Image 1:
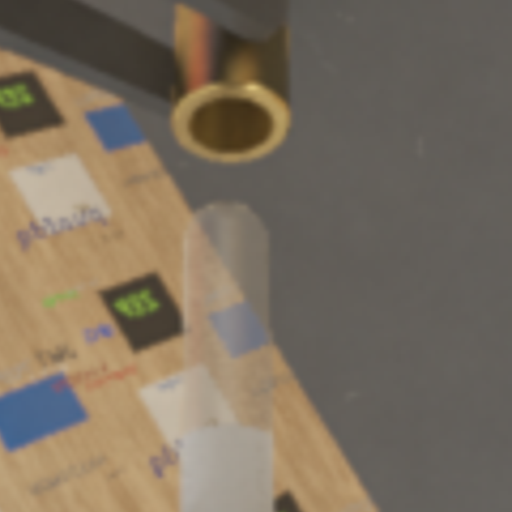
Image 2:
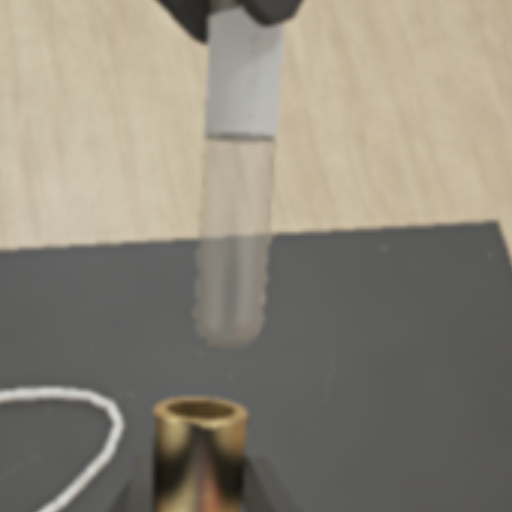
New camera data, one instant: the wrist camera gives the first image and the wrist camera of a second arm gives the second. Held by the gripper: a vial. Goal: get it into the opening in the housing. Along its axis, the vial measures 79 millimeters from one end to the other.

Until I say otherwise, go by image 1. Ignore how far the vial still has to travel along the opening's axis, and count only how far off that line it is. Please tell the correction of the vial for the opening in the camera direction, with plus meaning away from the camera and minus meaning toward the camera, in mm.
-5.3 mm
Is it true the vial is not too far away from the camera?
No
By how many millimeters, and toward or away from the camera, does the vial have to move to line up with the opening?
5.3 mm toward the camera.
